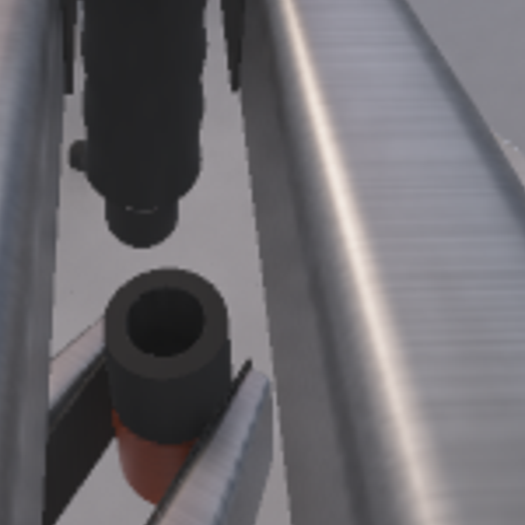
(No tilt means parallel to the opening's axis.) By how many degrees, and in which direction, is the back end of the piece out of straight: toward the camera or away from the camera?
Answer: 7°, toward the camera
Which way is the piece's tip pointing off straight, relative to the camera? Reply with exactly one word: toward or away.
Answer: away
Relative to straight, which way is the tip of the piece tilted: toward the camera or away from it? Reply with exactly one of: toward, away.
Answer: away
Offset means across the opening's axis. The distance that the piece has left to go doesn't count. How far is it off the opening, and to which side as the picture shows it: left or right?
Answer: 1.6 mm to the left
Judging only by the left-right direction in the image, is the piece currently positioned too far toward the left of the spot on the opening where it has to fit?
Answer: Yes
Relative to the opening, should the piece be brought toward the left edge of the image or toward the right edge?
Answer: It should be brought toward the right edge.
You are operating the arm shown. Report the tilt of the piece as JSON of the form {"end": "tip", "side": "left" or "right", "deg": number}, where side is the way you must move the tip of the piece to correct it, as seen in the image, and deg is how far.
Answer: {"end": "tip", "side": "right", "deg": 5}
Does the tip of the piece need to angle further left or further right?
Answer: Further right
